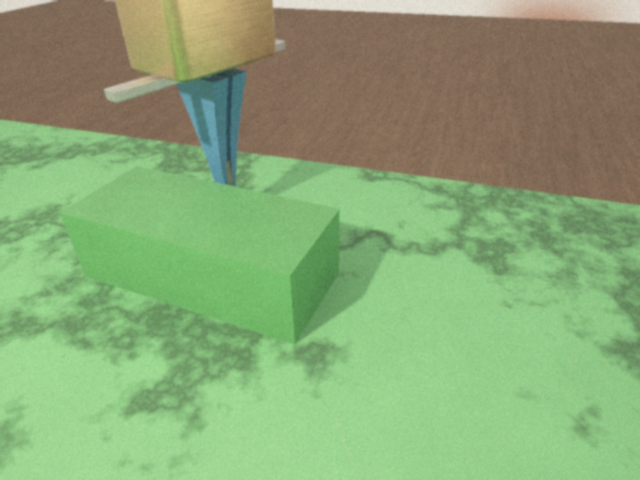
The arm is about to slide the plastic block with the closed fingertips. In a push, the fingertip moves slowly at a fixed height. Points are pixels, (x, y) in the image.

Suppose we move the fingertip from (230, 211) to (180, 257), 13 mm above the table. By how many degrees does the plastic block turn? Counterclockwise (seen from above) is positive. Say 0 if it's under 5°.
26
